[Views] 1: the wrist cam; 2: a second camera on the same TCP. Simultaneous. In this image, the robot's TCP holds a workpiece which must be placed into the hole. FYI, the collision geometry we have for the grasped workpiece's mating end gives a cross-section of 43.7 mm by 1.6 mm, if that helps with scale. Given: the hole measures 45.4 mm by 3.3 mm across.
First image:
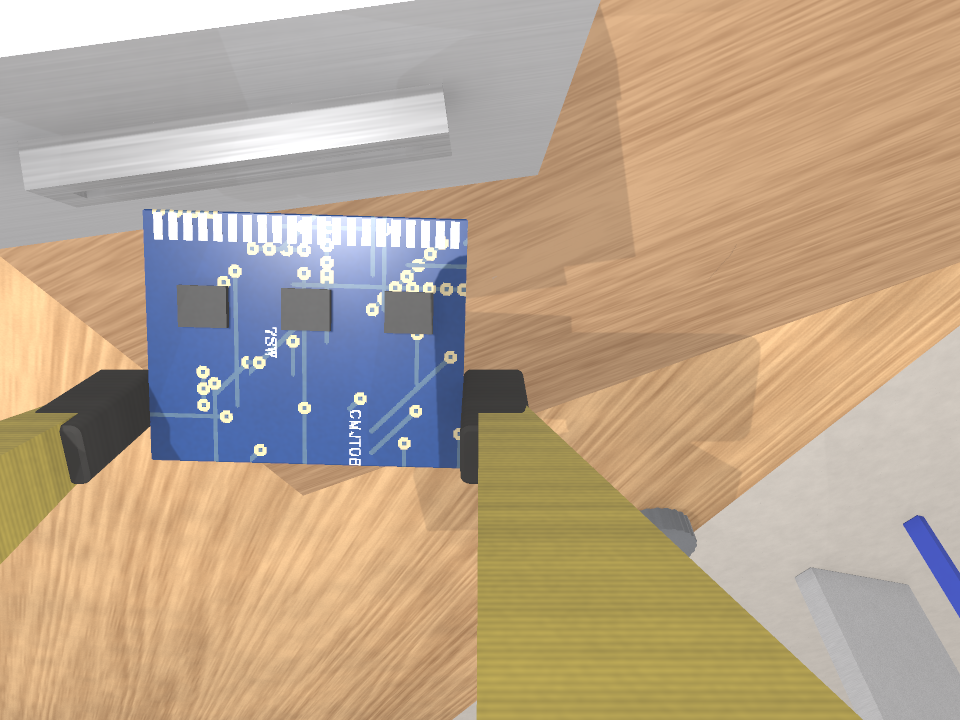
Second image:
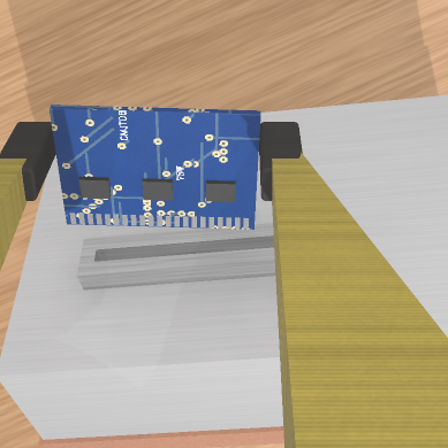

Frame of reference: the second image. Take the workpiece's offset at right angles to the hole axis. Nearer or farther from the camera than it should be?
farther
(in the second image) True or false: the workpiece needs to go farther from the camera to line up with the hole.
False
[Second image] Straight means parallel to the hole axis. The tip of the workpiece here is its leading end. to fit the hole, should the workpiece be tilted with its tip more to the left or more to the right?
right
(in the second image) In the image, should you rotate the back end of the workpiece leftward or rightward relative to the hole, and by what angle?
Leftward, 11°
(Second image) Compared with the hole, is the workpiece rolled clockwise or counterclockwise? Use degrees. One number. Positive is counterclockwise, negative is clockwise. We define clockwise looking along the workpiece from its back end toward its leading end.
0
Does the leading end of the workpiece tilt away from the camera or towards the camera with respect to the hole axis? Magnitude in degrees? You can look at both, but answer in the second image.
3 degrees towards
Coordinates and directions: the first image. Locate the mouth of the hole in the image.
(251, 172)
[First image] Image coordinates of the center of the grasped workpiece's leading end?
(307, 214)
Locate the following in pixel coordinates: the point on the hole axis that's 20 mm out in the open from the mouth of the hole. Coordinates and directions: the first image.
(273, 323)
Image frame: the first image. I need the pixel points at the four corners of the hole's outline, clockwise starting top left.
(72, 193), (422, 144), (424, 152), (87, 198)
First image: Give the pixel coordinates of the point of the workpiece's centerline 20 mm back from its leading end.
(307, 360)
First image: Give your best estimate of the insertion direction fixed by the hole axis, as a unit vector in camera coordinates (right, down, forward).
[-0.14, -0.99, -0.03]
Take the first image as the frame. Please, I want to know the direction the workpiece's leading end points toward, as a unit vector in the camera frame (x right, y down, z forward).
[0.03, -0.99, -0.13]
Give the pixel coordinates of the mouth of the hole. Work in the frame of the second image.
(188, 248)
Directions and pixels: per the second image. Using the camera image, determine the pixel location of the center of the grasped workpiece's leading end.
(161, 224)
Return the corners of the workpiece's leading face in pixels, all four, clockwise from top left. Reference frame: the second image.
(69, 219), (253, 224), (253, 230), (68, 224)
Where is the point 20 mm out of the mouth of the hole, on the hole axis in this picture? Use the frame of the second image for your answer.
(172, 194)
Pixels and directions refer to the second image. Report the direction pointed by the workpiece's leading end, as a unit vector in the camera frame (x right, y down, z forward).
[-0.03, 0.81, 0.59]
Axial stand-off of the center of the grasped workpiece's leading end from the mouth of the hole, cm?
0.58 cm
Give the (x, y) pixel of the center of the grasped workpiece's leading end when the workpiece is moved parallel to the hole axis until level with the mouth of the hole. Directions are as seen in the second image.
(165, 239)
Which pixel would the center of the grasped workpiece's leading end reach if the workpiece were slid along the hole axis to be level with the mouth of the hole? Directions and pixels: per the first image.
(301, 172)
